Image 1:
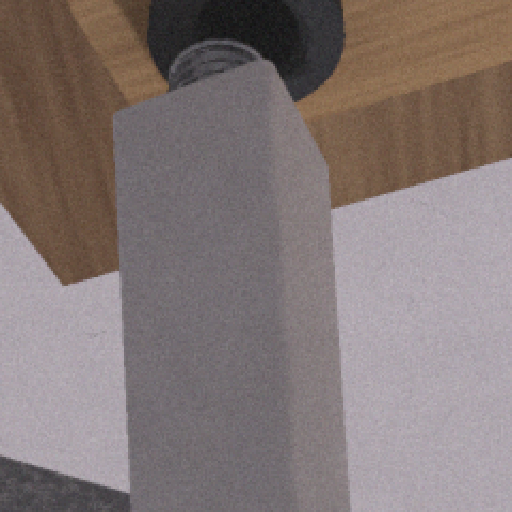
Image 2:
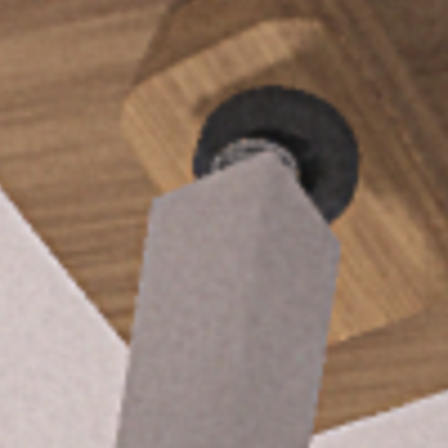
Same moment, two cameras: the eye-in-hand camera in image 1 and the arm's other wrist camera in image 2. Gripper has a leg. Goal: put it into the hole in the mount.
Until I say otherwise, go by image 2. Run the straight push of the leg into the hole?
Not yet. Swing the leg's back end 3 degrees toward the camera, pivoting on its tip. Move the leg 4 mm right and 3 mm away from the camera. Then push it straight in.
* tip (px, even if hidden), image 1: [218, 75]
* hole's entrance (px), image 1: [246, 39]
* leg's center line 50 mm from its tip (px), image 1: [234, 347]
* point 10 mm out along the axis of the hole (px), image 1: [245, 81]
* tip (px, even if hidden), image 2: [255, 172]
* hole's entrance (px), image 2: [275, 172]
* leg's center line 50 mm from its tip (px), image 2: [223, 381]
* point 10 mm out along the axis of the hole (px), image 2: [269, 204]
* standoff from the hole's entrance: 6 mm
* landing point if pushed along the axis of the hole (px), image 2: [258, 154]
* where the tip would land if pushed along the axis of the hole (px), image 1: [219, 51]
